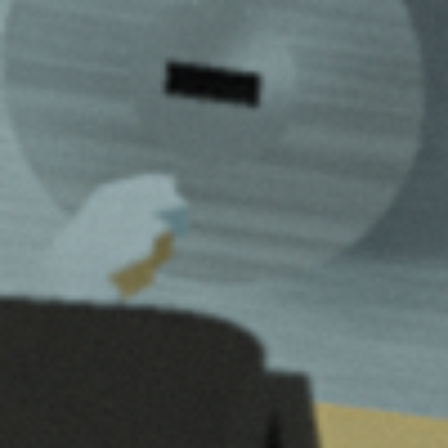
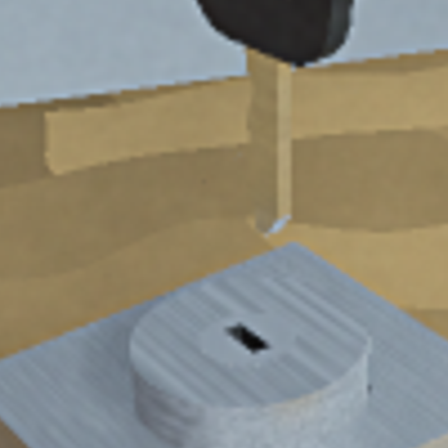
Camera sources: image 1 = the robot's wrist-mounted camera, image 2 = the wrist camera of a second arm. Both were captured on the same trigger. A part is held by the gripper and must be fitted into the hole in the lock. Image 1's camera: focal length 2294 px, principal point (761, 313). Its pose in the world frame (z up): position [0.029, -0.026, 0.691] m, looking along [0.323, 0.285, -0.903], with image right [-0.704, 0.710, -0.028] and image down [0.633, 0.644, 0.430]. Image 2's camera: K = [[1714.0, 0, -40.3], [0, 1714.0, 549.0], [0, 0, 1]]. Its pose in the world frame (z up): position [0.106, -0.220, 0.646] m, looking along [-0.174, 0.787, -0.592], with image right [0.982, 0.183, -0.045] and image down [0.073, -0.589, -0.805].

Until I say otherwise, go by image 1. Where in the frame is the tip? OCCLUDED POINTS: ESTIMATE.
(160, 190)
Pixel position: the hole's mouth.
(213, 83)
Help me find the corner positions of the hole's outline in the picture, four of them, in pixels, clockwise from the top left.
(166, 59), (262, 73), (259, 108), (163, 94)
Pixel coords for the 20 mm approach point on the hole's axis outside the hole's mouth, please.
(141, 153)
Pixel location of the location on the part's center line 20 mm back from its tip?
(81, 297)
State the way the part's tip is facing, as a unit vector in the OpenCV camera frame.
[0.00, -0.38, 0.93]
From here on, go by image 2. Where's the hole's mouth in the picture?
(247, 338)
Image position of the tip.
(268, 230)
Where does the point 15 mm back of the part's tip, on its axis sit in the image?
(267, 119)
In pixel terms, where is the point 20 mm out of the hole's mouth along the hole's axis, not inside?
(240, 204)
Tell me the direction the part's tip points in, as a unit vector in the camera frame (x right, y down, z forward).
[0.11, 0.80, 0.60]
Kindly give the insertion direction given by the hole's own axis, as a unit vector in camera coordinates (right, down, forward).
[0.15, 0.77, 0.63]
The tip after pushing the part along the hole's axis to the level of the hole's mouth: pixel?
(271, 327)
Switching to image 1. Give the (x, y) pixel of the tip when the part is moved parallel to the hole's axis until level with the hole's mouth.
(211, 136)
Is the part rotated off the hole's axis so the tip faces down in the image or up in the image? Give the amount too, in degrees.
up, 3°
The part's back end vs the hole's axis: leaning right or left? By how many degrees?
right, 1°
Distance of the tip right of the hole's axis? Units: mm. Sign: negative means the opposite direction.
-0.4
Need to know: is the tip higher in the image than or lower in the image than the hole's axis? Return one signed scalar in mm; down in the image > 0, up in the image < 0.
4.0
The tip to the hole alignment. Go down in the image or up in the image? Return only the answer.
up
